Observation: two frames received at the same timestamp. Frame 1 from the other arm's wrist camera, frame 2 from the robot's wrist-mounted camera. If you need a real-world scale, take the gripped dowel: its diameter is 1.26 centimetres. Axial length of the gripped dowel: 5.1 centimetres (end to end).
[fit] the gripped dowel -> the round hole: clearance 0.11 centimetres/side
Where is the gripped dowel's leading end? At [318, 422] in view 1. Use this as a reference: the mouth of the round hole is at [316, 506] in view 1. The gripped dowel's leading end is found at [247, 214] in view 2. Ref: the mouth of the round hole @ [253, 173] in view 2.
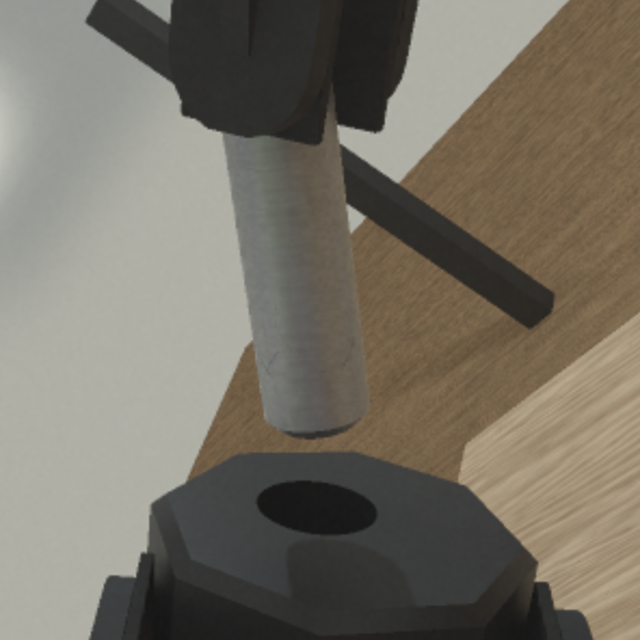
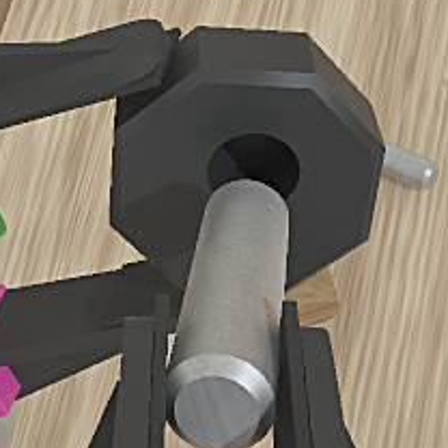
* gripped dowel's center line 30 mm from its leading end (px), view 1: [285, 175]
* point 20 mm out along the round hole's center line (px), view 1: [334, 352]
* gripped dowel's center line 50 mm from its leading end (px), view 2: [217, 405]
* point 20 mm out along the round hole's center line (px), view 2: [262, 250]
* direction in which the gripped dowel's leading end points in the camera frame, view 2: [0.16, -0.30, 0.94]
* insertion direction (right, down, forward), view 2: [0.03, -0.47, 0.88]
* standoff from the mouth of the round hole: 11.6 mm
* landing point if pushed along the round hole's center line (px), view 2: [242, 171]
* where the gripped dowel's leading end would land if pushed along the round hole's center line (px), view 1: [309, 511]
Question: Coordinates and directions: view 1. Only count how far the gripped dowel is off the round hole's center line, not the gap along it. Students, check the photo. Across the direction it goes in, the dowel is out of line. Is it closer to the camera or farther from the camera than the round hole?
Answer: Closer
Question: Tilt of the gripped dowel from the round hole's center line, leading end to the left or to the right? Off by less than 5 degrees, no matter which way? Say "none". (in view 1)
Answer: right
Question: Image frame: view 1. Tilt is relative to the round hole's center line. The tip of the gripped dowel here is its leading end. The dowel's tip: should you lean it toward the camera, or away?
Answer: toward
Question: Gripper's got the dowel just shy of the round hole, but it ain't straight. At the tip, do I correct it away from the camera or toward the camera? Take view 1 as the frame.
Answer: Toward
